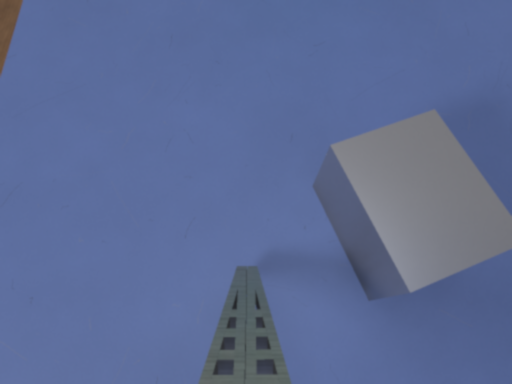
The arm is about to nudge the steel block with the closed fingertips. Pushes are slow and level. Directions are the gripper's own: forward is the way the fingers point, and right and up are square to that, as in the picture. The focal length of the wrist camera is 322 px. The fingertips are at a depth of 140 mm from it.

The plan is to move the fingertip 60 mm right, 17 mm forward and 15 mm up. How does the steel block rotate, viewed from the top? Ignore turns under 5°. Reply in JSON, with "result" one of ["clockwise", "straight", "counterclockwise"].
{"result": "straight"}

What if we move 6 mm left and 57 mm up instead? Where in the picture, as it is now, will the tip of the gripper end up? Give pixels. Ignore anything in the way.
(228, 146)

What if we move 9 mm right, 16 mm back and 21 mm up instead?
(271, 257)

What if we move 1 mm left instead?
(244, 272)
